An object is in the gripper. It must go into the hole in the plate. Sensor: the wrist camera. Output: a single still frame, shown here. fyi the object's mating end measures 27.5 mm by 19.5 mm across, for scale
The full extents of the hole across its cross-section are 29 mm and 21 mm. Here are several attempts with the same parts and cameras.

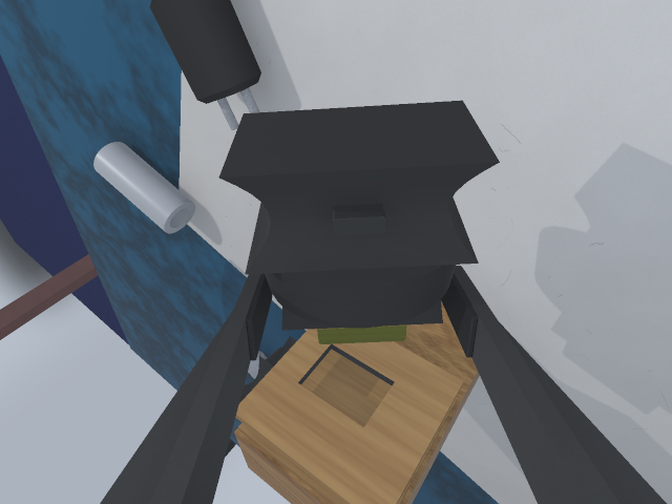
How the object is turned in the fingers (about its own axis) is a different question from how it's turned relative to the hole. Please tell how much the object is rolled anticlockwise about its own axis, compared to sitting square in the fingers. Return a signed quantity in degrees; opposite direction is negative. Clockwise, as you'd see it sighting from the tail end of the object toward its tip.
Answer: 0

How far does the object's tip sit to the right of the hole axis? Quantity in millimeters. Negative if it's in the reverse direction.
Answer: +4.3

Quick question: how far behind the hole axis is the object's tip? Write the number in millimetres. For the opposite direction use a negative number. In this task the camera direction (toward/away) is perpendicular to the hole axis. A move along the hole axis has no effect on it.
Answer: +7.2
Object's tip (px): [360, 320]
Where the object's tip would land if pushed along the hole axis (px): [358, 365]

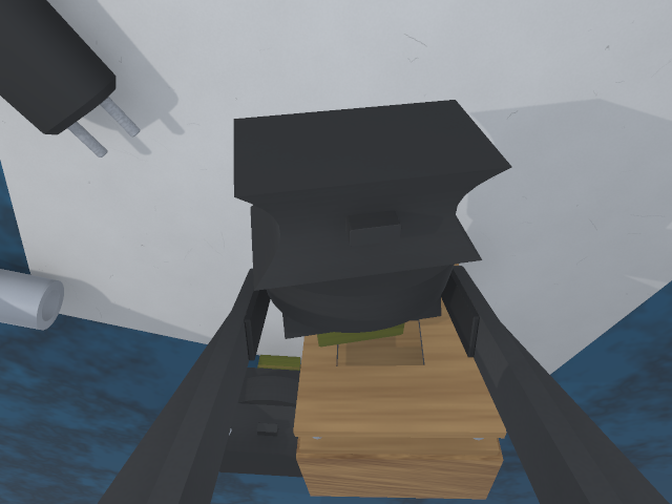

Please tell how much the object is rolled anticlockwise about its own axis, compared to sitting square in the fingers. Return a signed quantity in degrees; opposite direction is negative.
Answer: +9

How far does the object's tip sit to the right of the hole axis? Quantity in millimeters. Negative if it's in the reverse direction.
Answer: -7.7

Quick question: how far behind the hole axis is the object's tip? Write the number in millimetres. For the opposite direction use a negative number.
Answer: +2.7
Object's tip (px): [355, 318]
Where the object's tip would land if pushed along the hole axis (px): [356, 333]

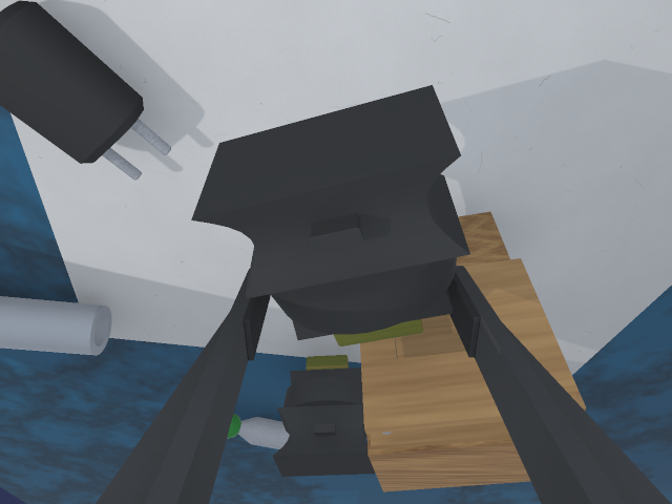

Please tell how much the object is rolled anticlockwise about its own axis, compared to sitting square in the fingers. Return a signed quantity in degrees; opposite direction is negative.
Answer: 0

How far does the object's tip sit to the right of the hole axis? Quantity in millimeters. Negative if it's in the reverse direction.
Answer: -18.5

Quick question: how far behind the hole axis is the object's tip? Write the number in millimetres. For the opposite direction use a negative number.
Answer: +2.0
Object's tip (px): [378, 316]
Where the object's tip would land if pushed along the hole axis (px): [381, 329]

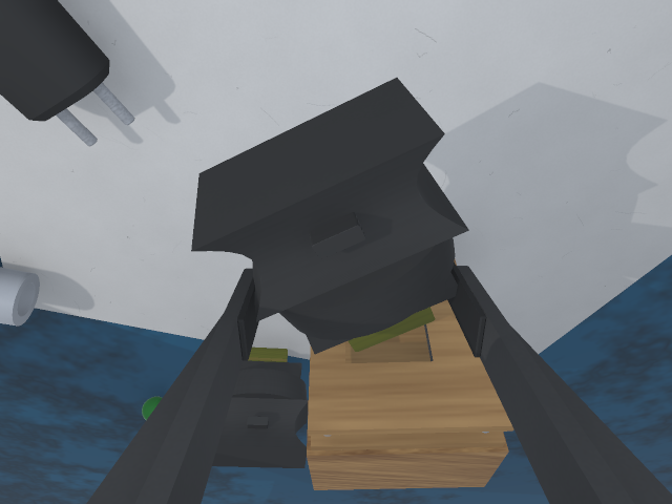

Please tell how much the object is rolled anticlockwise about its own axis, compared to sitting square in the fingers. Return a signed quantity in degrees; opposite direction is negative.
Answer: +11

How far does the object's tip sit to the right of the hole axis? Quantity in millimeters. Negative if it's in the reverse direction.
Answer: -0.3

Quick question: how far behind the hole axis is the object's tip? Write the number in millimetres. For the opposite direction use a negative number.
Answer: +2.0
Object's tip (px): [387, 314]
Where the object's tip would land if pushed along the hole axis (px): [386, 330]

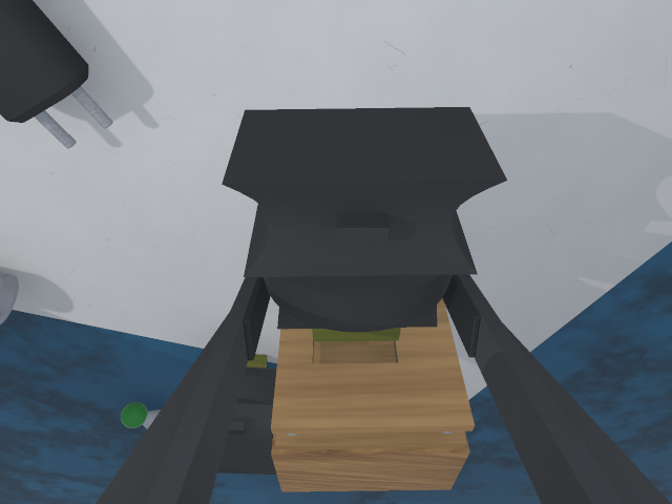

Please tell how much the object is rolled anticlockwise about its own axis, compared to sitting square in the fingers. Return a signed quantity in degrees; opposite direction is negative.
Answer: 0

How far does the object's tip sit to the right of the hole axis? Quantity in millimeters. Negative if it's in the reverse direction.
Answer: 0.0

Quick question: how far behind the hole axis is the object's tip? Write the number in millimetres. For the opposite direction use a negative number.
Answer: 0.0
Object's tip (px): [354, 318]
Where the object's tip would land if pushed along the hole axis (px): [354, 337]

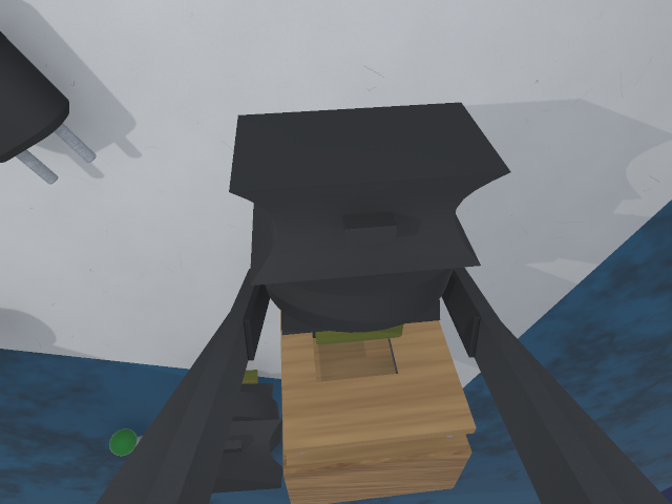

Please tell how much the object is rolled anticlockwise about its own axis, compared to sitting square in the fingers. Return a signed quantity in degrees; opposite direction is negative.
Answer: +6

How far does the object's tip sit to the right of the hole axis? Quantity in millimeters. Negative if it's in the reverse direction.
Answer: +0.1

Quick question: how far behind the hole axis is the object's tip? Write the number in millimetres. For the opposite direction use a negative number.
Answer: +0.7
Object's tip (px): [355, 318]
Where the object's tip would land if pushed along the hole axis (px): [353, 350]

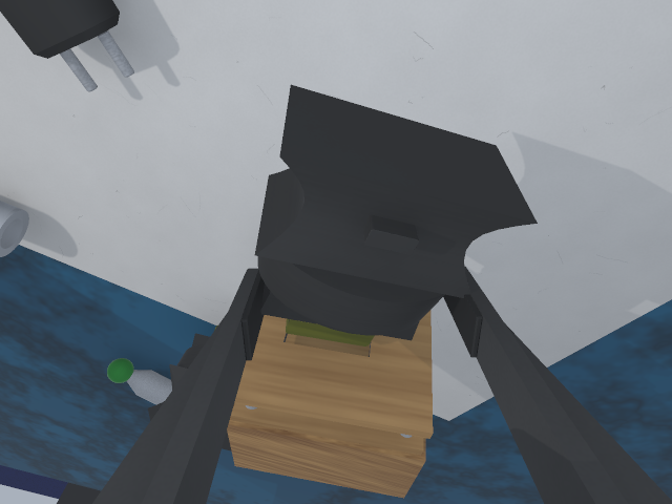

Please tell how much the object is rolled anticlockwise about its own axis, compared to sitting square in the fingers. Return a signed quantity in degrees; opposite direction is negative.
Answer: 0

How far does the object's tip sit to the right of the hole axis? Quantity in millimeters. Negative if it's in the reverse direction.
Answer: -1.8

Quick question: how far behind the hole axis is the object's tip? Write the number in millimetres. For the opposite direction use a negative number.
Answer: -1.7
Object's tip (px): [326, 316]
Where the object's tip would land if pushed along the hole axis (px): [325, 327]

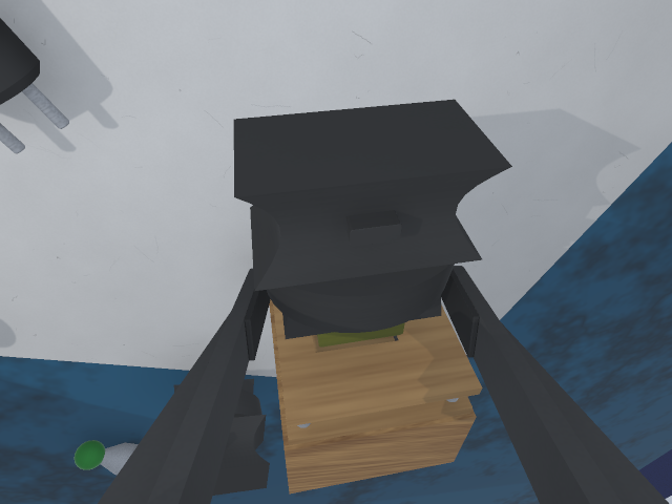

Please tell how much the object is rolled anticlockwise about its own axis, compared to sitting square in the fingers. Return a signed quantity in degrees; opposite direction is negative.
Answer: +9

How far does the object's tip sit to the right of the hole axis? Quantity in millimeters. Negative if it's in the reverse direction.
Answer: +1.4

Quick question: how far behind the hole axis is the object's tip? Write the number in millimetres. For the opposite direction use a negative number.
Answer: -3.8
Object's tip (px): [355, 318]
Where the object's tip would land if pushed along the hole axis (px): [354, 331]
